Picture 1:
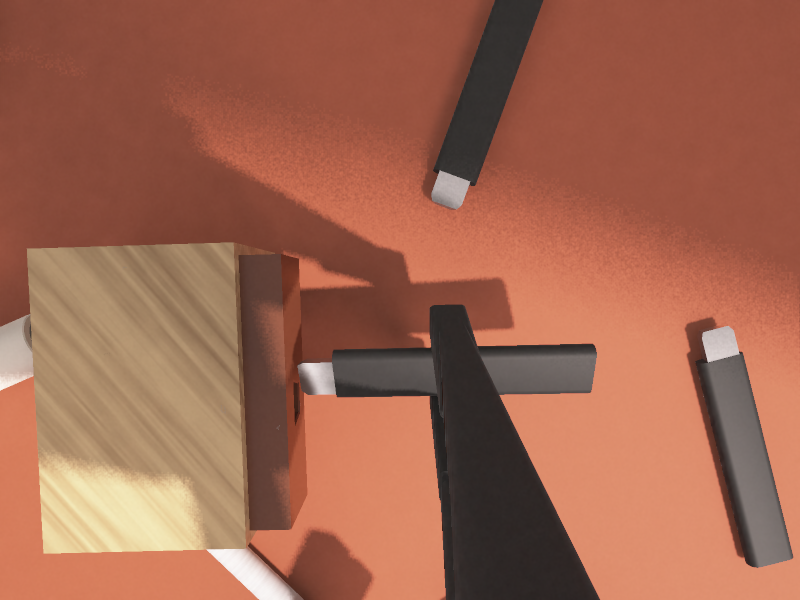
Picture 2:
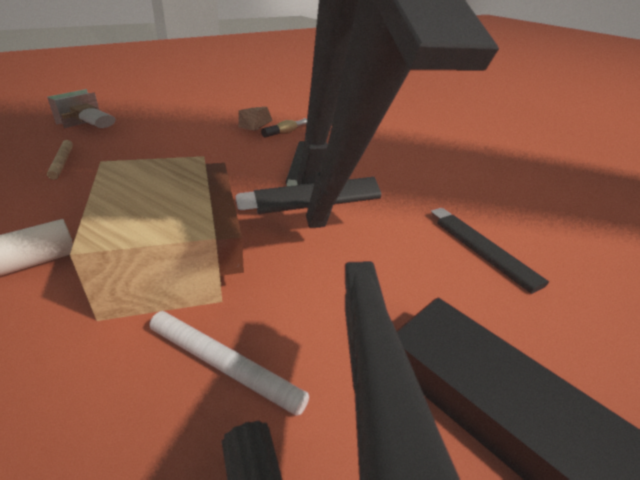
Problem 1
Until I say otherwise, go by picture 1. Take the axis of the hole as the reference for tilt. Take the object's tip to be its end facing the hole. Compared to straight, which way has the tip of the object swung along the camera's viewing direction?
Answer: Away from the camera
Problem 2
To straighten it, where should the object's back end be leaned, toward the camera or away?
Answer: It should be leaned away from the camera.
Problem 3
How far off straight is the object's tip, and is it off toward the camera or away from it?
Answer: 2°, away from the camera
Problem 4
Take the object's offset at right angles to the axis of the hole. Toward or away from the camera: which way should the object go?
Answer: Away from the camera
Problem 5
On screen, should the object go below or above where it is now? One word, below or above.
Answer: below
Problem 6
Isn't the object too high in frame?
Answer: Yes
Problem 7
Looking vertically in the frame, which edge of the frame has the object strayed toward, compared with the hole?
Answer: The top edge
